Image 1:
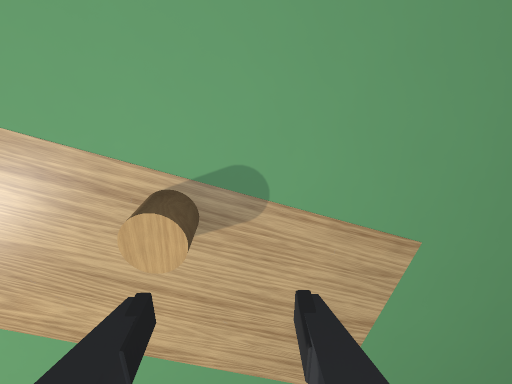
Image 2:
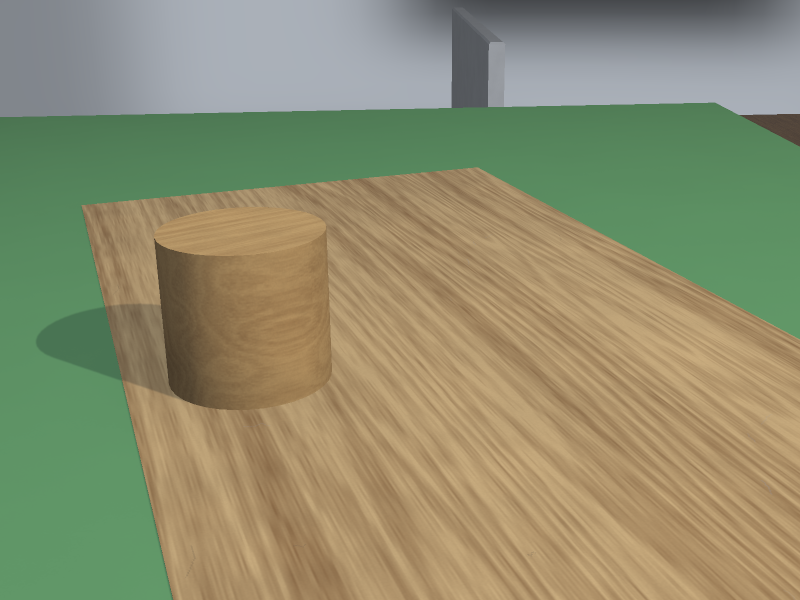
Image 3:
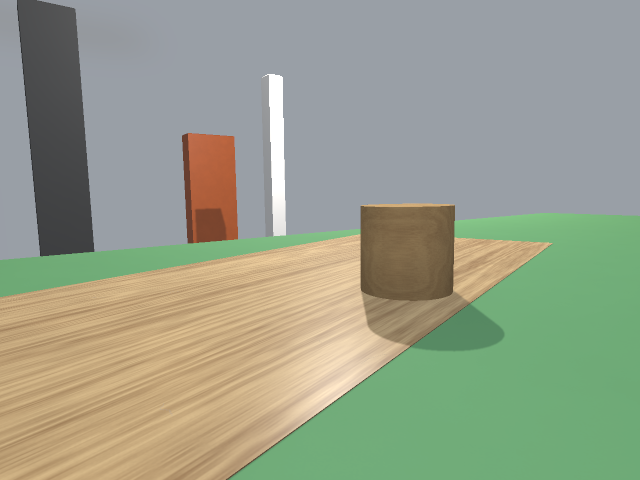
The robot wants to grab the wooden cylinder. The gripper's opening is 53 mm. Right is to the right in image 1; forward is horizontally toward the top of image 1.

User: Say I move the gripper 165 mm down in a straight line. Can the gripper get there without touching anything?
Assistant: Yes
